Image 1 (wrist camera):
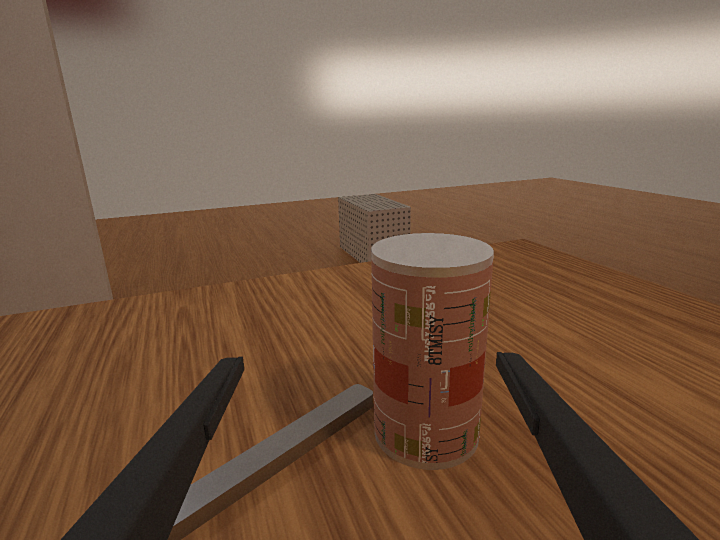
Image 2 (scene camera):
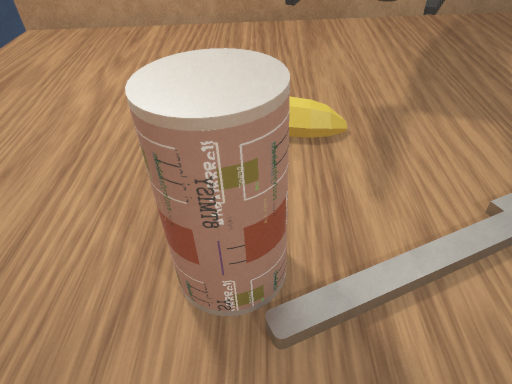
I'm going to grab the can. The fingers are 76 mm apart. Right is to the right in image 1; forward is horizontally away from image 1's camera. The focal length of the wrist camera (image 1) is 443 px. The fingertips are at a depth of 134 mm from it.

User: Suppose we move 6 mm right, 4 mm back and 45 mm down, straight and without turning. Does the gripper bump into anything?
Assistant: No

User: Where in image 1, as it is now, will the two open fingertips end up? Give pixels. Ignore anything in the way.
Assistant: (273, 488) and (506, 485)
